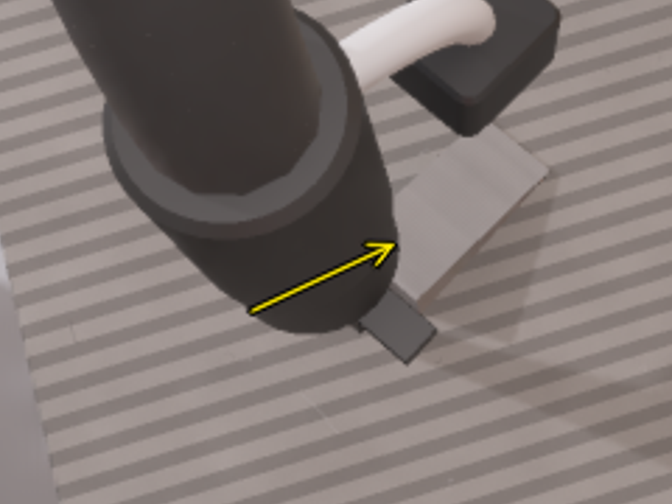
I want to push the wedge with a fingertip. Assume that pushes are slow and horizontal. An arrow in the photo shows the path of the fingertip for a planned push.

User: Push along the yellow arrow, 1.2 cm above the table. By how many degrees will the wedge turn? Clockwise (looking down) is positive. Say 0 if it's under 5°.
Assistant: 0
